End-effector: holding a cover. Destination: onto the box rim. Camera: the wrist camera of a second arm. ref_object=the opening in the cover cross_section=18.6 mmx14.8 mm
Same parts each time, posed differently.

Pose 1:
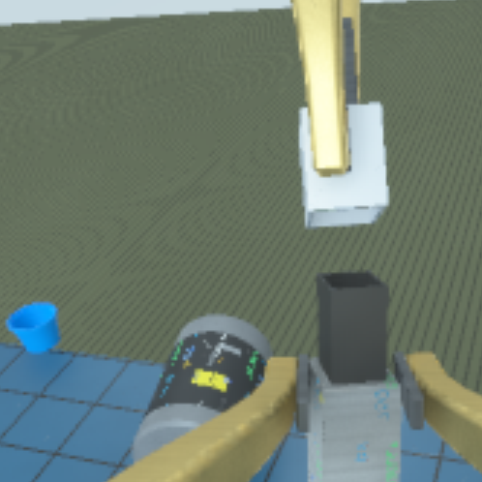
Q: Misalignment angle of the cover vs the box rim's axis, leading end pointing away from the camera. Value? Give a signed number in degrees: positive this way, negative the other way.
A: -18.0

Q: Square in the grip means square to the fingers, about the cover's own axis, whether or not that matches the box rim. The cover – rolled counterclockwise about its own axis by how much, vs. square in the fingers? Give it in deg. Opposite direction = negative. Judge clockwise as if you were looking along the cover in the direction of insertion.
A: 12.5
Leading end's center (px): (344, 217)
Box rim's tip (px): (351, 279)
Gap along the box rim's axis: 13.0 mm

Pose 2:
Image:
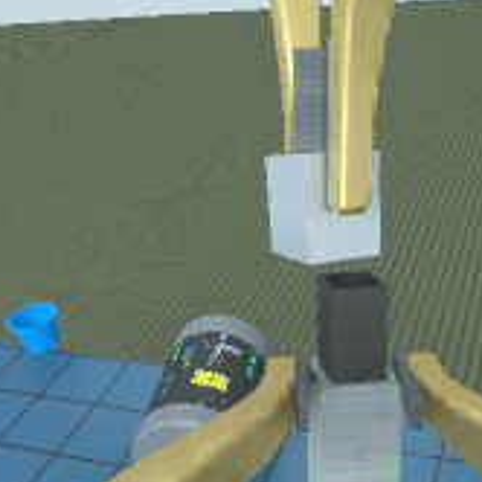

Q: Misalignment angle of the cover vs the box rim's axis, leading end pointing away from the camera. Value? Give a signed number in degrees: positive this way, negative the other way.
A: -1.2

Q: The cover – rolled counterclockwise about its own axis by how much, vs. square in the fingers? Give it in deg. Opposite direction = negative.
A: 8.9
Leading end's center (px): (324, 254)
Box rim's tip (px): (351, 279)
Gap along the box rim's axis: 5.4 mm

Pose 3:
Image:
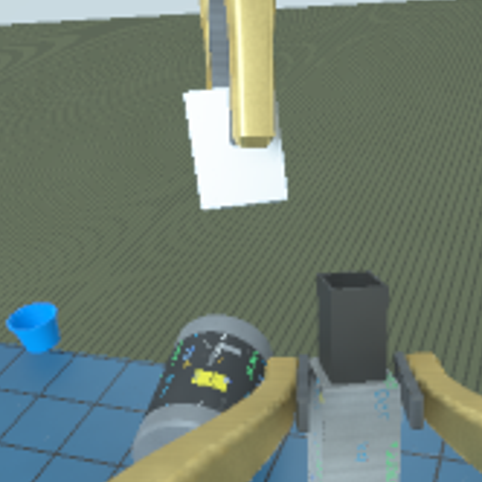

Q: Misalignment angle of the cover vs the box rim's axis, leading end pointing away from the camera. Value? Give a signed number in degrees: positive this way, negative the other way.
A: -0.8

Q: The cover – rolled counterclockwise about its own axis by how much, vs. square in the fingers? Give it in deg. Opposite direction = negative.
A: -10.0
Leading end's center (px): (245, 200)
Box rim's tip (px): (351, 279)
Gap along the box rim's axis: 18.5 mm
